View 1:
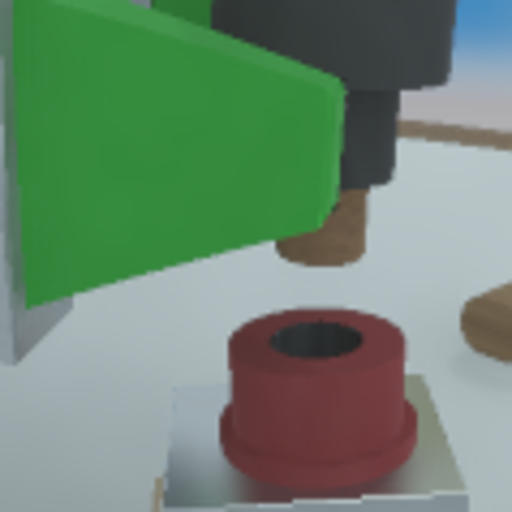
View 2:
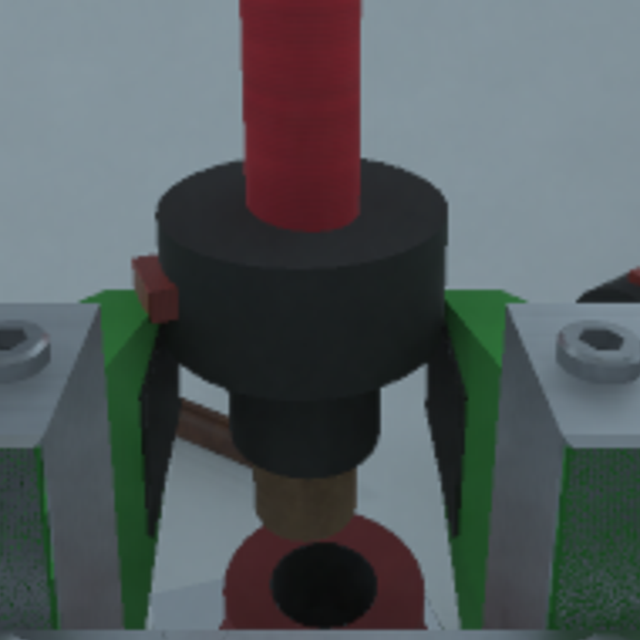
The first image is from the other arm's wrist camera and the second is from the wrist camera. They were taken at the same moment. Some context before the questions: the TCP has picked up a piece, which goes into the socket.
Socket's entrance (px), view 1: (316, 339)
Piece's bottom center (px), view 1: (320, 253)
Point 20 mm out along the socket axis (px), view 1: (315, 200)
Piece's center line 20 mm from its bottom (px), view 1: (327, 109)
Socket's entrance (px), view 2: (323, 583)
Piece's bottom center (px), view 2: (305, 506)
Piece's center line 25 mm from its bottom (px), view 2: (303, 320)
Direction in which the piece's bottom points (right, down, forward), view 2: [0.01, 0.95, 0.32]
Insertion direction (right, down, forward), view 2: [0.01, 0.93, 0.37]
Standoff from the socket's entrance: 11.9 mm
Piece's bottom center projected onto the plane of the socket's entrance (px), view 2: (305, 582)
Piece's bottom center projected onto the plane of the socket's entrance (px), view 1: (321, 333)

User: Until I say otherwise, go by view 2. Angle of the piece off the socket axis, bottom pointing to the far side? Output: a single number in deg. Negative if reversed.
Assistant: -3

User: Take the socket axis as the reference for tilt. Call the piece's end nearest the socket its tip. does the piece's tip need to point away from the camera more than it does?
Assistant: yes

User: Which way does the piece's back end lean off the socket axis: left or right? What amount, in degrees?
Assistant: 0°

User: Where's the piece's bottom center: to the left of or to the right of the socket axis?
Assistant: Left
